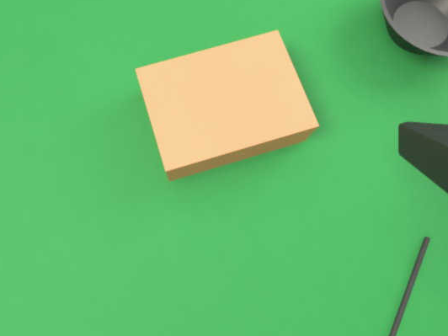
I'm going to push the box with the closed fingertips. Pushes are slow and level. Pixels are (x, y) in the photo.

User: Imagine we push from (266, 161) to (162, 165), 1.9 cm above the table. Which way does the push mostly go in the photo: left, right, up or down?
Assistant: left

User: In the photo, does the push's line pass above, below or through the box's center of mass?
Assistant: Below it

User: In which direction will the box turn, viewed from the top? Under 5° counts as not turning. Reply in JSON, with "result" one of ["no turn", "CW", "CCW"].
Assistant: {"result": "CW"}
